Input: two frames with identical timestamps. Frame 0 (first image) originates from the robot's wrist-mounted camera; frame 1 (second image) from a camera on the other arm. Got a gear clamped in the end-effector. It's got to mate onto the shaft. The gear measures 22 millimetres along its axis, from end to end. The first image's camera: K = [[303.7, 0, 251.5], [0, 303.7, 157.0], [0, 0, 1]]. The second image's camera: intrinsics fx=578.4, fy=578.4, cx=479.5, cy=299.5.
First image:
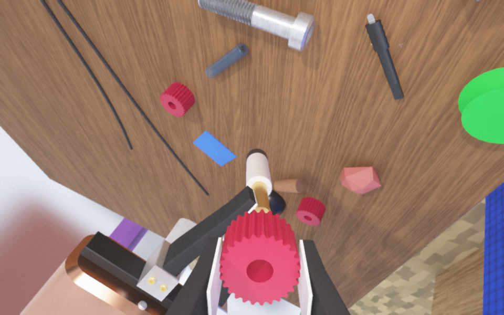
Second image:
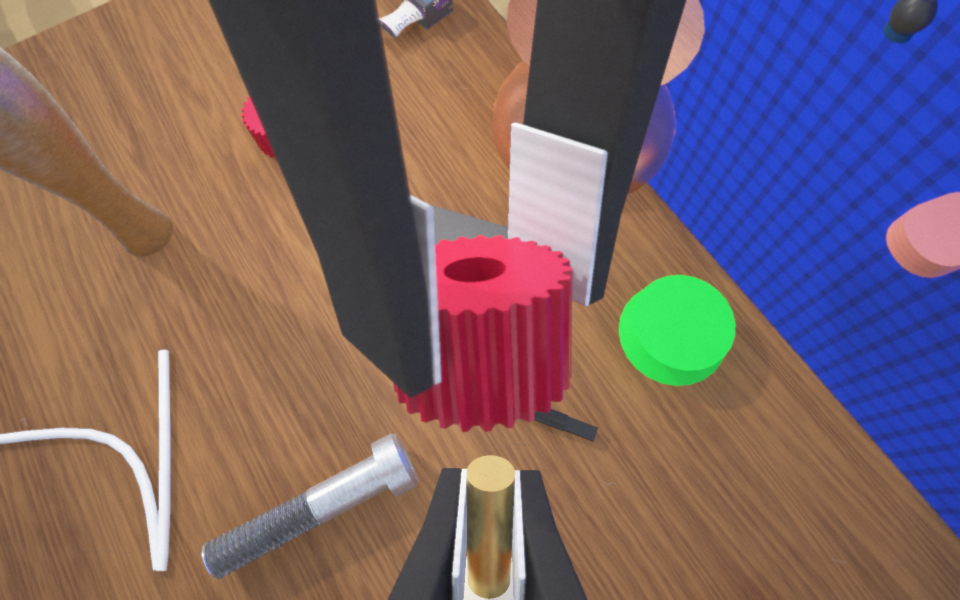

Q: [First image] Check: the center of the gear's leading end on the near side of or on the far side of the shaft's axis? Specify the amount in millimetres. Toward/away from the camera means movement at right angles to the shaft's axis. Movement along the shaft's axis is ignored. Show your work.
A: The first image: leading end at [259, 241], shaft at [261, 215]
The second image: leading end at [482, 374], shaft at [490, 472]
Let g be the gap along the axis, d the offset away from the first image's camera, and s the offset to the right in the first image
s ≈ -1.7 mm
In the first image it looks 12.0 mm out along the axis: 0.51 g + 0.86 d + 0.01 s = 12.0
In the second image it looks 17.7 mm out along the axis: 0.71 g - 0.49 d + 0.51 s = 17.7
Solving: g = 25.4 mm, d = -1.1 mm
Final answer: Near side, 1.1 mm
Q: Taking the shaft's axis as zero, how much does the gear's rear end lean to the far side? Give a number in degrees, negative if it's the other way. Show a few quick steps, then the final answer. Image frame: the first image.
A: Leading end at [259, 241]
20 mm back along its center line: [259, 268]
If it were straight, that would be at [261, 271]
The difference has a component of 2.7 px to the near side
At about 2.0 px/mm, that's 2.7 / 2.0 = 1.4 mm
Its rear end leans asin(1.4 / 20) = 4° that way, so its leading end points to the far side
Final answer: -4
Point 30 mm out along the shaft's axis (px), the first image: [263, 249]
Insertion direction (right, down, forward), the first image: [-0.01, -0.34, 0.94]
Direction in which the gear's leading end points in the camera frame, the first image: [0.02, -0.28, 0.96]
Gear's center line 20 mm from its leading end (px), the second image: [475, 278]
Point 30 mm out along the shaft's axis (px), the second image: [492, 353]
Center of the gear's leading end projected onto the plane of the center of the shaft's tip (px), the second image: [481, 474]
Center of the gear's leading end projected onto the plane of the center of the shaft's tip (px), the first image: [258, 213]
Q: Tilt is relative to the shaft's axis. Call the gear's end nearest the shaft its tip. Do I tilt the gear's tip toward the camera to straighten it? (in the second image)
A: No.
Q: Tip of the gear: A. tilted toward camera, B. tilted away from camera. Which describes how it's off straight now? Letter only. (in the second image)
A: A
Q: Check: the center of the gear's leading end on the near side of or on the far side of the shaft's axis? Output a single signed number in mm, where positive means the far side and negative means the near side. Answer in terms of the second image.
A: -0.4
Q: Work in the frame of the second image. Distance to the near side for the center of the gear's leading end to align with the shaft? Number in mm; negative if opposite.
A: -0.4
